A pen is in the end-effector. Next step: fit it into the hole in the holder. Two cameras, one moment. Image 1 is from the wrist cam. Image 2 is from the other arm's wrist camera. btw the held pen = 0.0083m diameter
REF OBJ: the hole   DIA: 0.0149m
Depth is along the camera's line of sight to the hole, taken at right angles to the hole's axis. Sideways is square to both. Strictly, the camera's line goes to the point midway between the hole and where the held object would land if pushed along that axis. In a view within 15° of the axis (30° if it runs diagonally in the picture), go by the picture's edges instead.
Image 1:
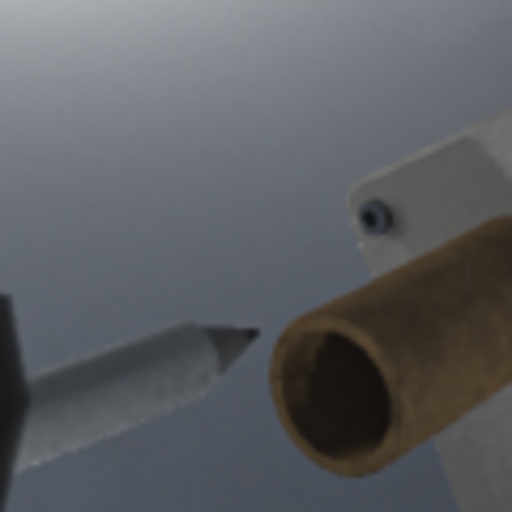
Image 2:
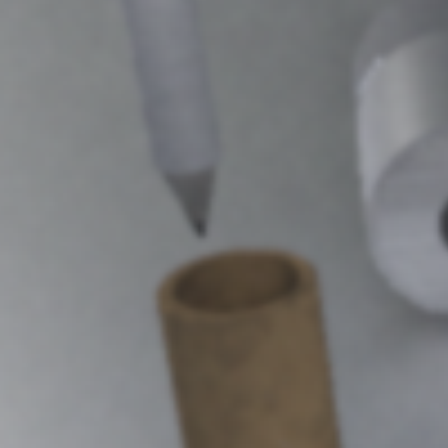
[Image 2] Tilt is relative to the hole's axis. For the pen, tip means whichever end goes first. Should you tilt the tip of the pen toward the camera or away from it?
away
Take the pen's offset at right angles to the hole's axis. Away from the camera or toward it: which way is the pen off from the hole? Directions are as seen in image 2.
away
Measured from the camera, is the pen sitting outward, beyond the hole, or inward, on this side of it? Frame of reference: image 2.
Outward
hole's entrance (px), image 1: [334, 396]
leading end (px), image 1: [257, 332]
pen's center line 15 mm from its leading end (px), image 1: [154, 373]
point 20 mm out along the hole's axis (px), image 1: [203, 467]
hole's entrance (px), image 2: [236, 282]
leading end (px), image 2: [201, 236]
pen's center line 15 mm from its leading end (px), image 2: [180, 119]
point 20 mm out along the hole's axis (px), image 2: [211, 124]
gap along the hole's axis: 1.5 mm
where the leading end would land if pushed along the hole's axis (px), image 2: [203, 247]
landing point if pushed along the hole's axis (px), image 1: [266, 327]
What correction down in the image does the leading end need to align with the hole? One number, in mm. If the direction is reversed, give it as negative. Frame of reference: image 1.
10.0
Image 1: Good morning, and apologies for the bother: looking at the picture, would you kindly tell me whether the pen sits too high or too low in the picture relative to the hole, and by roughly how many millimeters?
Too high, by 10.0 mm
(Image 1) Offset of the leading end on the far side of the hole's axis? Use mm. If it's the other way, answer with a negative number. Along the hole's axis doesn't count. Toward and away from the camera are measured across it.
4.6
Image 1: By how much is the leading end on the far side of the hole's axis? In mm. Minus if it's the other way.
4.6
